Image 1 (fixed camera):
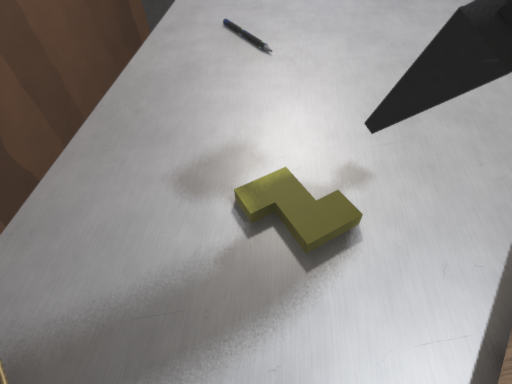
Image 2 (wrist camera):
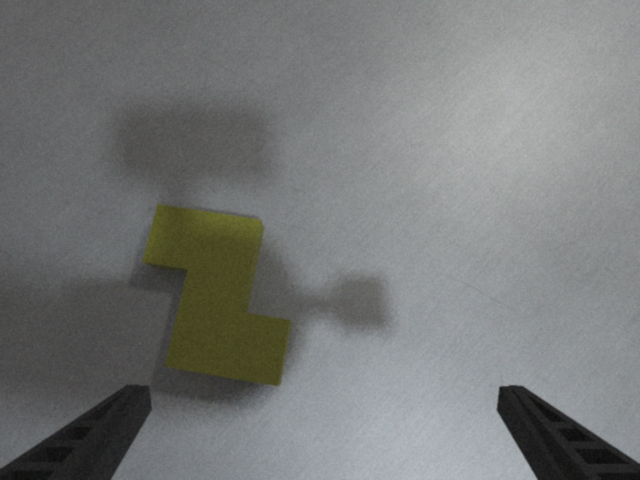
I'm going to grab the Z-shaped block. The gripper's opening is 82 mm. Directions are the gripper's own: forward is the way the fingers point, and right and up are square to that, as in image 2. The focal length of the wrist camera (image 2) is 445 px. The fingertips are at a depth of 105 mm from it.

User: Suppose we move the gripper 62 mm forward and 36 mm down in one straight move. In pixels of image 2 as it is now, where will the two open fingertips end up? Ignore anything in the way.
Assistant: (219, 380) and (428, 380)

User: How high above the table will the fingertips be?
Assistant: 35 mm

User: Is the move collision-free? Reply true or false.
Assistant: true
